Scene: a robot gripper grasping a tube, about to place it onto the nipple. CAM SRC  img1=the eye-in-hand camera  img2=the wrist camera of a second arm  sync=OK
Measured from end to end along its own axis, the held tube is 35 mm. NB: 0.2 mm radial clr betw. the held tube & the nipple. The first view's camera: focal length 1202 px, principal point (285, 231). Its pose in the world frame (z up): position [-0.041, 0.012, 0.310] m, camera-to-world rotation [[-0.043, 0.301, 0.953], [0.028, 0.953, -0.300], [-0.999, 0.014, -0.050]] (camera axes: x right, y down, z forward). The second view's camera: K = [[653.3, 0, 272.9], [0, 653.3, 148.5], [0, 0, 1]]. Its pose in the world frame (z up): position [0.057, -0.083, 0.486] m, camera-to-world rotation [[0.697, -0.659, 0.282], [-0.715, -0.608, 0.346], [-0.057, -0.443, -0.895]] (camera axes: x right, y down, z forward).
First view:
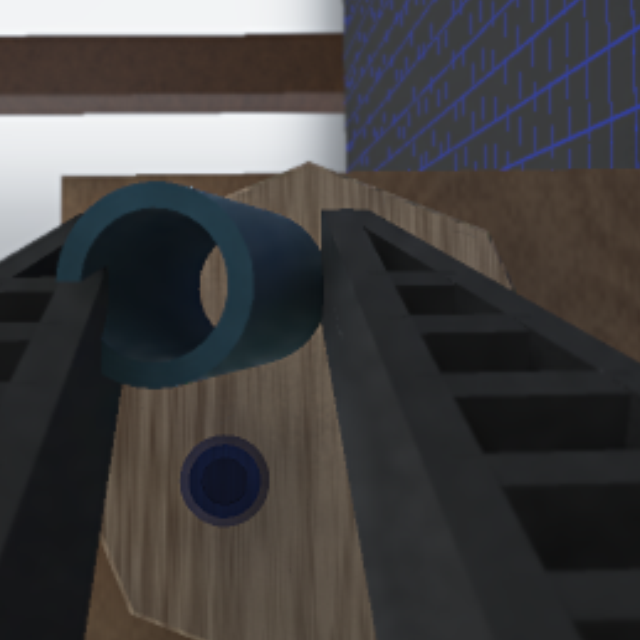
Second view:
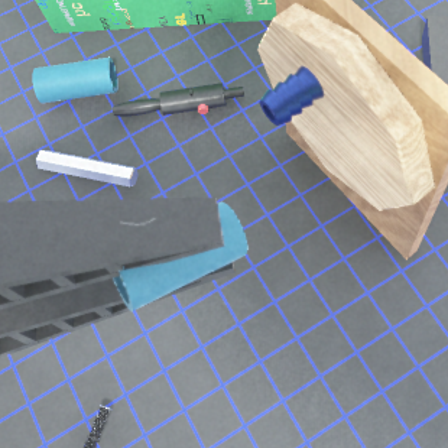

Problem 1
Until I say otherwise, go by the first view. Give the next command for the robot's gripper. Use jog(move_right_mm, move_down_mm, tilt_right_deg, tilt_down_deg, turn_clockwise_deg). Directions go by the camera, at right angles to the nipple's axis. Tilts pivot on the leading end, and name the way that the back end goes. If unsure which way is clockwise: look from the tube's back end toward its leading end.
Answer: jog(-3.2, 21.5, 15, -8, 0)
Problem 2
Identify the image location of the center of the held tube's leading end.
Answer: (254, 287)
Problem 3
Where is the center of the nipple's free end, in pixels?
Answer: (224, 481)
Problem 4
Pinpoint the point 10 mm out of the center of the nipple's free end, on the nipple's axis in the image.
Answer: (224, 482)
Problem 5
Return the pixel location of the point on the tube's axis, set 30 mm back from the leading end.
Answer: (173, 285)
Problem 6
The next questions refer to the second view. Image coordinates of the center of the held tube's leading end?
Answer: (233, 228)
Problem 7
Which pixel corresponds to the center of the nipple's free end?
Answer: (269, 113)
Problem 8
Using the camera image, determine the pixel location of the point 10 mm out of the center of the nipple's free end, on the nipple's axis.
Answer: (243, 131)
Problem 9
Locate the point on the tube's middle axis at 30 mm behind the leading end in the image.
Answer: (137, 273)
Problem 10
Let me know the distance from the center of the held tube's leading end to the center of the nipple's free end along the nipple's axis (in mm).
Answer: 31 mm
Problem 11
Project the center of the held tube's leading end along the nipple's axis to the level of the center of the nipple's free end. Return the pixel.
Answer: (314, 165)
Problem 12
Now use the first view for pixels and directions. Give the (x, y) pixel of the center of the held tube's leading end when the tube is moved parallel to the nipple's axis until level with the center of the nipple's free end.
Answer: (249, 318)
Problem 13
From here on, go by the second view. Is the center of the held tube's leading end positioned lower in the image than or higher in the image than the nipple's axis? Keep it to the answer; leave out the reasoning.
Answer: lower
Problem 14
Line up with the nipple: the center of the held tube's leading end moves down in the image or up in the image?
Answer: up
